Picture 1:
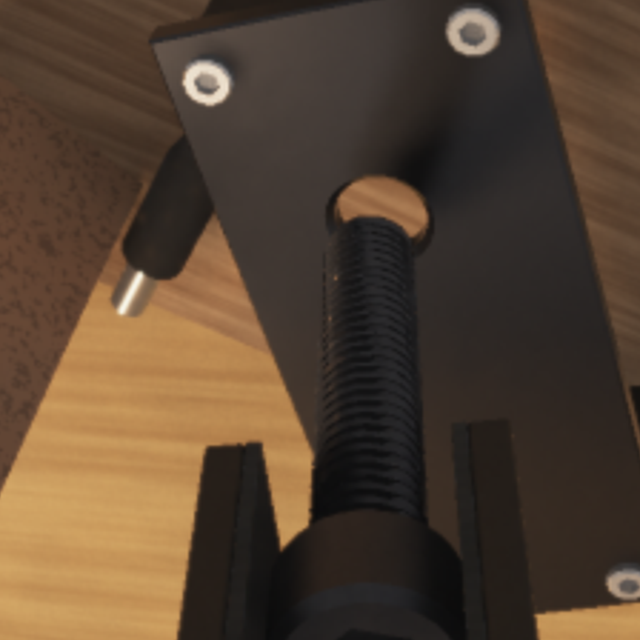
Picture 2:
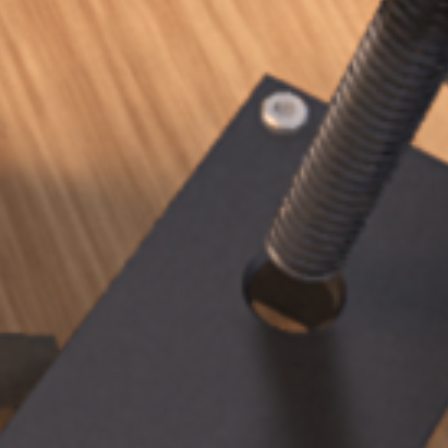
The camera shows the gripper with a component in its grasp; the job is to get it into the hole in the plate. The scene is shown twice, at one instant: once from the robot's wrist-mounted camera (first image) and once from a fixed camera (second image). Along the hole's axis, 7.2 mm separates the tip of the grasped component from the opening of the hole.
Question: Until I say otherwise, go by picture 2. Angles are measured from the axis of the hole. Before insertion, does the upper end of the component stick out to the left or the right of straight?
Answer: right
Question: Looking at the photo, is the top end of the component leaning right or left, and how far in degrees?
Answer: Right, 11.4°
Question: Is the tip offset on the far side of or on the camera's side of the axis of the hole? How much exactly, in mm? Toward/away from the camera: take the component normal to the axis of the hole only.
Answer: Far side, 0.6 mm
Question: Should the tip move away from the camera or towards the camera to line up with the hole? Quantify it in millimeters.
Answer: Towards, 0.6 mm
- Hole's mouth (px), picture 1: (379, 222)
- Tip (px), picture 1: (369, 253)
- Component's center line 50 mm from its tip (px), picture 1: (368, 532)
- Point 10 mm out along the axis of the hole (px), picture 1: (366, 274)
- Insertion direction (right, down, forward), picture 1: [0.08, -0.54, 0.84]
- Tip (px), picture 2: (304, 248)
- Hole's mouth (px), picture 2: (294, 288)
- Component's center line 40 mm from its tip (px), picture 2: (418, 32)
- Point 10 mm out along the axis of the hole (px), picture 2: (302, 237)
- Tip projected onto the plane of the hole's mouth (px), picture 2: (298, 284)
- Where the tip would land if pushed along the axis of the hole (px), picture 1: (379, 216)
